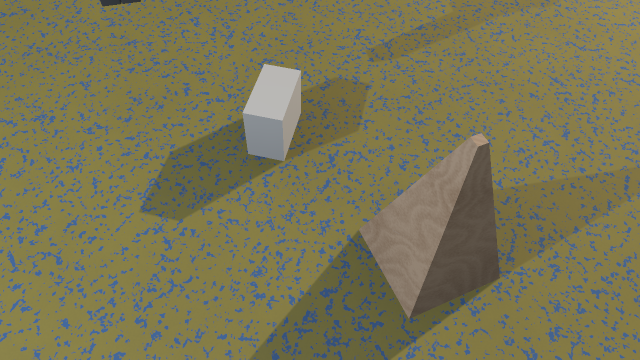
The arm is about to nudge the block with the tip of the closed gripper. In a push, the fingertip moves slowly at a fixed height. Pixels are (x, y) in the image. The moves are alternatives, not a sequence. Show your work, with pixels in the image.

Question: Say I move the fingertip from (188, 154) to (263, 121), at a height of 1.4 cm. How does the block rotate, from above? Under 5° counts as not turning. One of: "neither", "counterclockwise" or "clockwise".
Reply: Center of mass: (274, 112)
The line of the push goes through the center of mass.
The fingertip meets that side 46° from head-on, so it slides along it, and the force ends up right of the center of mass.
That turns it counterclockwise.
Answer: counterclockwise

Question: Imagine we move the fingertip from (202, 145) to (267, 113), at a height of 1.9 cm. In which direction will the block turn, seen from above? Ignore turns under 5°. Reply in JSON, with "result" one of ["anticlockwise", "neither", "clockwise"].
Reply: Center of mass: (274, 112)
The line of the push goes through the center of mass.
The fingertip meets that side 50° from head-on, so it slides along it, and the force ends up right of the center of mass.
That turns it counterclockwise.
Answer: {"result": "anticlockwise"}
